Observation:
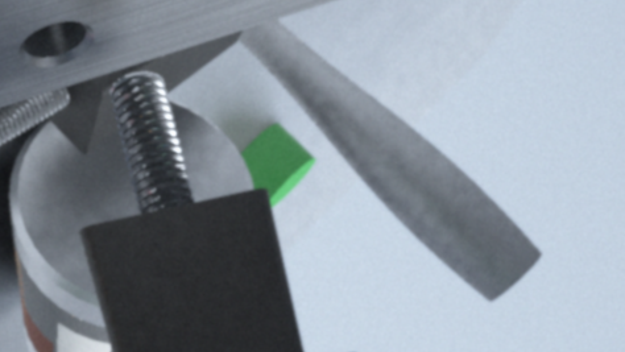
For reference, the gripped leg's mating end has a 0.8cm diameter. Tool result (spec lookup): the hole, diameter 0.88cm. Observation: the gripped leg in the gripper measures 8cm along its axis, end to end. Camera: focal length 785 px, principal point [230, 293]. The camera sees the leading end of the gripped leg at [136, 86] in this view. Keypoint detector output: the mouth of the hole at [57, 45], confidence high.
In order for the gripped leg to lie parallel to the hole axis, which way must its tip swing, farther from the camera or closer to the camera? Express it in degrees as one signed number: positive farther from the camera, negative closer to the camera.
-3

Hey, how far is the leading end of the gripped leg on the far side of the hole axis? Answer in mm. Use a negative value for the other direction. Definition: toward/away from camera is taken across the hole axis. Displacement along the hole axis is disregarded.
5.4

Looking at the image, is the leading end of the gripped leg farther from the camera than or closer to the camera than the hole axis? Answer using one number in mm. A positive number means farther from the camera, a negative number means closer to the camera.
5.4

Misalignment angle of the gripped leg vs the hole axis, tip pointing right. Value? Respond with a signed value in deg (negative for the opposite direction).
6

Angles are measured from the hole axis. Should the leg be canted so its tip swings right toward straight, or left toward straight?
Left
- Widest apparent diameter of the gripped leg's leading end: 54 px
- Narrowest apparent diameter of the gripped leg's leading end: 27 px
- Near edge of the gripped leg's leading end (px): [132, 72]
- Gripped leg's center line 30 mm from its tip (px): [187, 285]
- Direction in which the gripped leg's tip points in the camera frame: [-0.25, -0.94, 0.22]

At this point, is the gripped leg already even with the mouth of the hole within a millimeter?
No
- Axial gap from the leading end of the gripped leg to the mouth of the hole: 6.9 mm
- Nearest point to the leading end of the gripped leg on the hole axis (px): [73, 89]
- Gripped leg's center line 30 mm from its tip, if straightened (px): [211, 280]
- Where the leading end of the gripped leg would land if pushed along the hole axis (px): [120, 43]
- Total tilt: 7 deg
